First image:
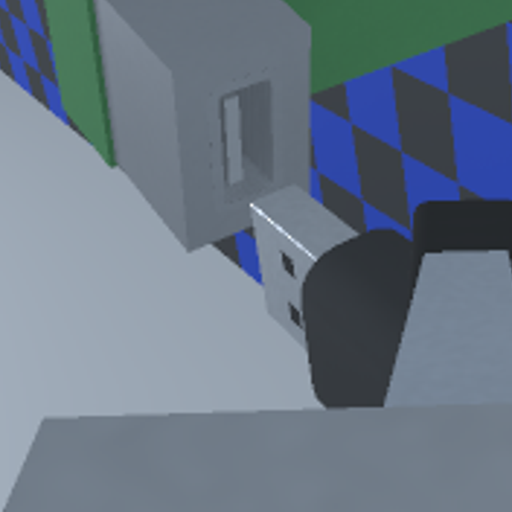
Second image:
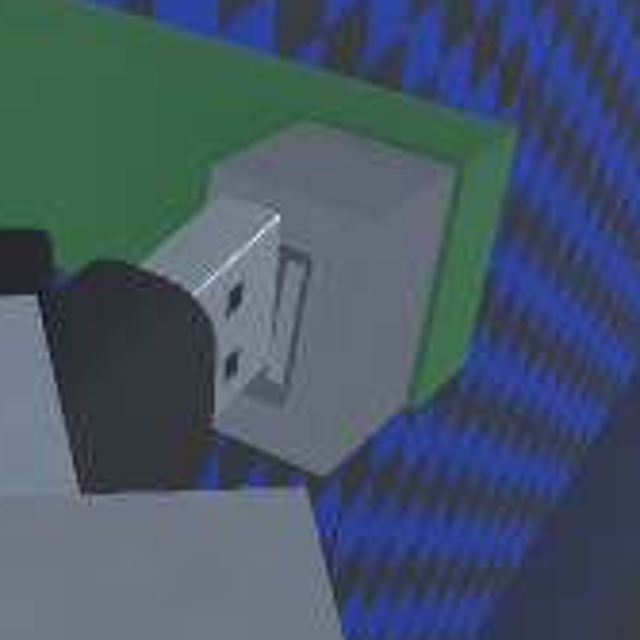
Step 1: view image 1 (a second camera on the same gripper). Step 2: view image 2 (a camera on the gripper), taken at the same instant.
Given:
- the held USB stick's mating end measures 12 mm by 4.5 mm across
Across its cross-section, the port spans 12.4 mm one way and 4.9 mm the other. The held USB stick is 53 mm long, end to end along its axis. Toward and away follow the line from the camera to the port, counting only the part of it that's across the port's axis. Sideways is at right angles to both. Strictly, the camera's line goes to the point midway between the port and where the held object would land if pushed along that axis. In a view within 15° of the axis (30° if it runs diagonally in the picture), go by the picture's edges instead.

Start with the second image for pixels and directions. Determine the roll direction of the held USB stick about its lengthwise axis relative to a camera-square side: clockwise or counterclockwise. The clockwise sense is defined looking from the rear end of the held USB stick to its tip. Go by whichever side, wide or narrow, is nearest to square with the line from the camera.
Counterclockwise
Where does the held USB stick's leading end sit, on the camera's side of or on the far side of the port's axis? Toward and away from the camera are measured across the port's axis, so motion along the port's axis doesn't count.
Camera's side
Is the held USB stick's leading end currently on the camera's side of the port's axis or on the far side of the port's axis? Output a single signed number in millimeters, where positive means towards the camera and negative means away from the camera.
6
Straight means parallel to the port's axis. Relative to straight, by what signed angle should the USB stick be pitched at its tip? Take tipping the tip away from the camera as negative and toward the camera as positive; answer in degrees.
-9°
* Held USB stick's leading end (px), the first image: (280, 249)
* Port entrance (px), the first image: (247, 143)
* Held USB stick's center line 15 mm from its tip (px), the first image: (377, 334)
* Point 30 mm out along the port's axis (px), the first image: (454, 368)
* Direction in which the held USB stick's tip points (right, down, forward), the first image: [-0.63, -0.39, 0.67]
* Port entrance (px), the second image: (268, 322)
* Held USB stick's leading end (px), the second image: (247, 277)
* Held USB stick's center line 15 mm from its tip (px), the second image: (120, 397)
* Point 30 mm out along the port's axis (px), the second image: (20, 494)
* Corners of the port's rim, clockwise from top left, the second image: (251, 232), (313, 255), (285, 410), (226, 385)
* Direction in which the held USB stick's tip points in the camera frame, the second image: [0.60, -0.43, 0.68]
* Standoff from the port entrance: 7 mm
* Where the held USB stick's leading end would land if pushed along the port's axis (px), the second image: (296, 246)
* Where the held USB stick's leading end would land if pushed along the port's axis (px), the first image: (239, 201)
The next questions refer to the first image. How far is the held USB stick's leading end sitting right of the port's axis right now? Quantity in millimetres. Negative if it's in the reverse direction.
-4
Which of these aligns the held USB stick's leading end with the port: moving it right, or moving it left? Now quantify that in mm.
Right, 4 mm
